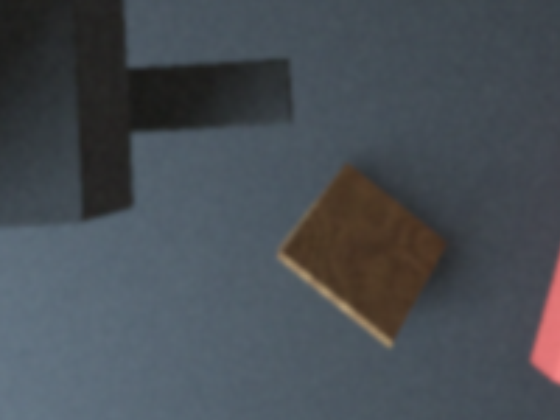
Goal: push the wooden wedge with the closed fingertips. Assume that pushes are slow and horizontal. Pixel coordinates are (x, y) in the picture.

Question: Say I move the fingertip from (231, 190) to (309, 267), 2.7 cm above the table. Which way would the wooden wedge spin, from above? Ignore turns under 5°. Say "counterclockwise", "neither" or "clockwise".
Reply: counterclockwise
